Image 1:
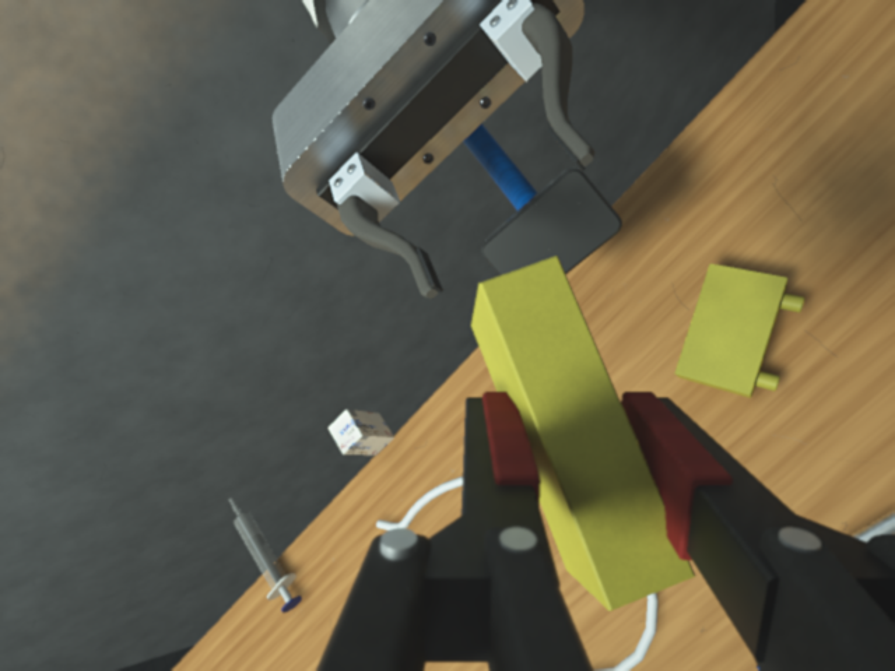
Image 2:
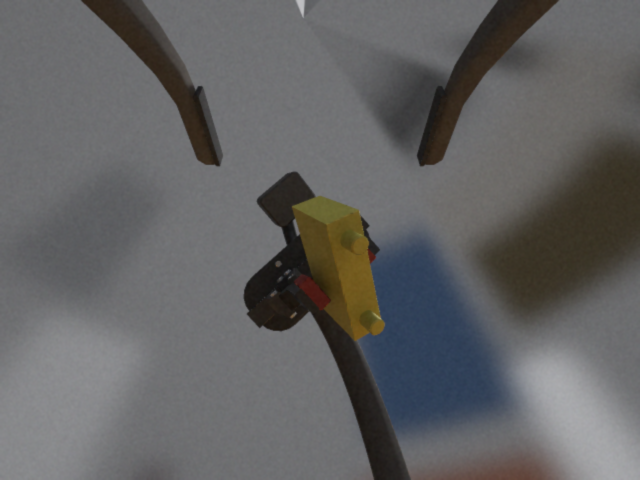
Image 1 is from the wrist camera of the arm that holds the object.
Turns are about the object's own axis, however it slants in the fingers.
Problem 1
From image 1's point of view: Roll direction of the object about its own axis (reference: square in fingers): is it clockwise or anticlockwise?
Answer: Anticlockwise
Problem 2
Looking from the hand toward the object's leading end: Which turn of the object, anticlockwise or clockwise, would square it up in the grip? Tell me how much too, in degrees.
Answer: 20° clockwise
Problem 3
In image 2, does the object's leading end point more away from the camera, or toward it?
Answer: Toward
